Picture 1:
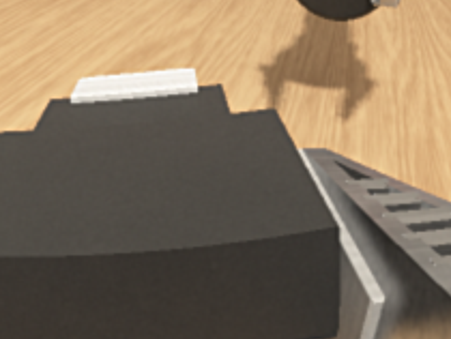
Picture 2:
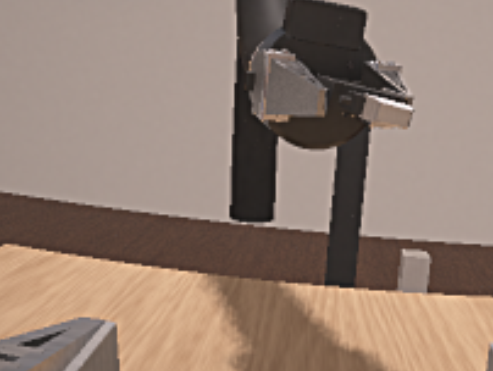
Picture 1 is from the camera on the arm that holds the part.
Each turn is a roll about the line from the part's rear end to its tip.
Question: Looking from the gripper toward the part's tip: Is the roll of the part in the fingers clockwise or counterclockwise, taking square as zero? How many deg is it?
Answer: counterclockwise, 9 degrees
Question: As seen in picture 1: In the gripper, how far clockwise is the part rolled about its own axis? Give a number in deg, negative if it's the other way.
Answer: -9
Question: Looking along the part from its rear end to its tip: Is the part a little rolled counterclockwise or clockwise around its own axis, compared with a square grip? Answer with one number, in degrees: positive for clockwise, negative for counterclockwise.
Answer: -9
